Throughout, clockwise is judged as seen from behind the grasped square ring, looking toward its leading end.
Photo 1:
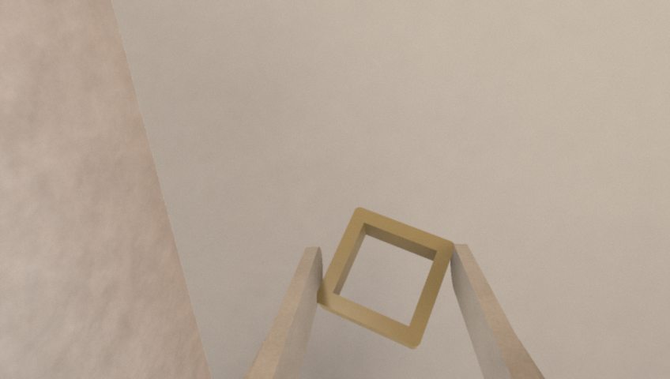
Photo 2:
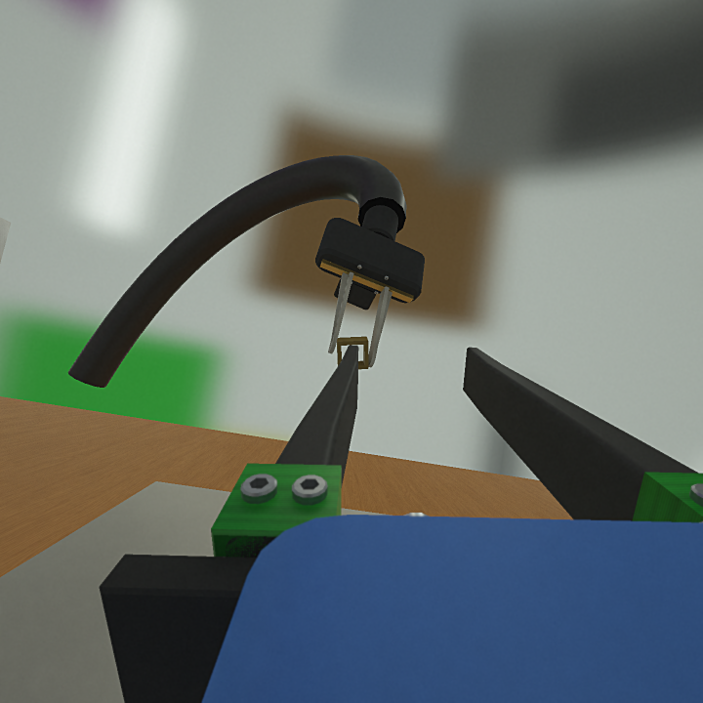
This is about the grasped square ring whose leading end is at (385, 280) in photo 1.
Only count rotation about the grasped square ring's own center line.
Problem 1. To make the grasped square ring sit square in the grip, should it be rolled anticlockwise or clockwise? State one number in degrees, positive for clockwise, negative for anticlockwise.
-24
